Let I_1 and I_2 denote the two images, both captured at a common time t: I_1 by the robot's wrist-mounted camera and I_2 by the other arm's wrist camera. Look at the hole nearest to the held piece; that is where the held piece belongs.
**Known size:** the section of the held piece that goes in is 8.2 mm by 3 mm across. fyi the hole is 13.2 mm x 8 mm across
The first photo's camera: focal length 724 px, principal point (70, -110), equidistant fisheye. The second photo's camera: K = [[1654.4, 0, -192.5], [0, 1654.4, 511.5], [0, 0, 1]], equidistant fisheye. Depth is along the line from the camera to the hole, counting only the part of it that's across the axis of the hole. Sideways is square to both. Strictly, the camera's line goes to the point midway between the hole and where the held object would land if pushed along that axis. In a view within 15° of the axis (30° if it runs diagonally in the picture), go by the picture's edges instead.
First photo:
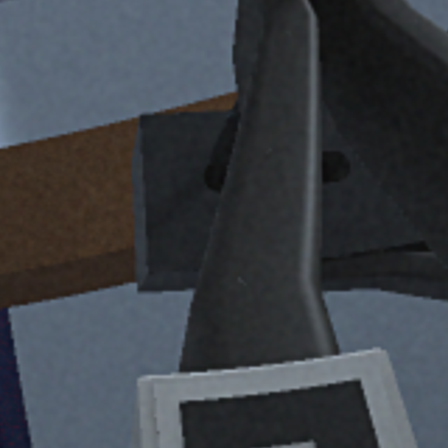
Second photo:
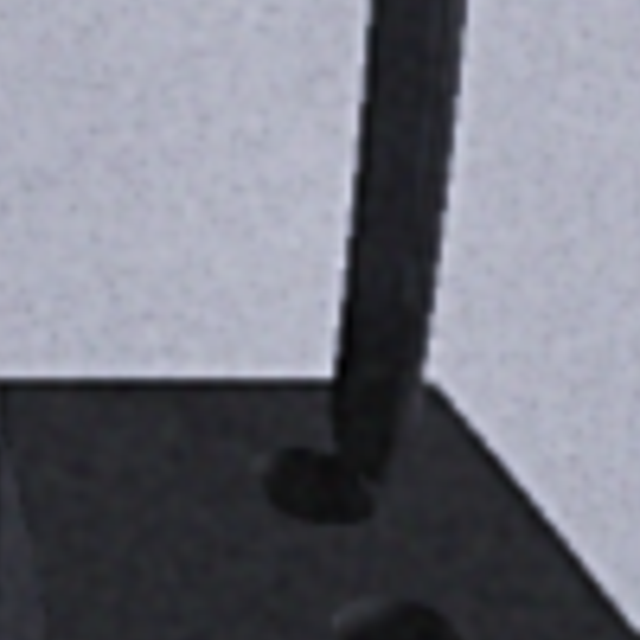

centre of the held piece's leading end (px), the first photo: (221, 157)
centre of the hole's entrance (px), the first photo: (231, 175)
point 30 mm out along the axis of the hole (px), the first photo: (257, 132)
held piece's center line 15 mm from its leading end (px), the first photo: (233, 137)
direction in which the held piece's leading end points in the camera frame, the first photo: [0.02, 0.63, 0.78]
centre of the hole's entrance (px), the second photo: (313, 484)
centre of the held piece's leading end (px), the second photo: (364, 471)
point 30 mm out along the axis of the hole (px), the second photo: (356, 78)
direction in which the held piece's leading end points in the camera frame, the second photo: [0.01, 0.89, 0.45]
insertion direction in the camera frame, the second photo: [0.01, 0.89, 0.45]
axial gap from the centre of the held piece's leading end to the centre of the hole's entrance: 0.1 mm
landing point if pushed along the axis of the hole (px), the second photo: (364, 473)
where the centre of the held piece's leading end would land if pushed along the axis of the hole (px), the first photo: (221, 158)
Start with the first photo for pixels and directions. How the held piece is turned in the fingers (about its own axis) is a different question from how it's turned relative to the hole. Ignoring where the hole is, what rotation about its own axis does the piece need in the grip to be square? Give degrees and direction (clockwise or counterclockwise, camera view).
28° clockwise
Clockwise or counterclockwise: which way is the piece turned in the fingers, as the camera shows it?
counterclockwise
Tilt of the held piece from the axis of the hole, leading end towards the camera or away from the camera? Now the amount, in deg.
0°
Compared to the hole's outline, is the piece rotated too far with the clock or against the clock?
against
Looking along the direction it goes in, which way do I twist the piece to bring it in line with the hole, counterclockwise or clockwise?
Twist it 28° clockwise.
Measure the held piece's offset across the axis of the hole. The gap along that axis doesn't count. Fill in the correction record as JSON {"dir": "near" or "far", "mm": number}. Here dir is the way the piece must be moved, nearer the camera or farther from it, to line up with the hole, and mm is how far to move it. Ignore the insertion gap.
{"dir": "near", "mm": 2.7}
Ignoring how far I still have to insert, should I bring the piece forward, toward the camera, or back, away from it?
I should bring it forward.
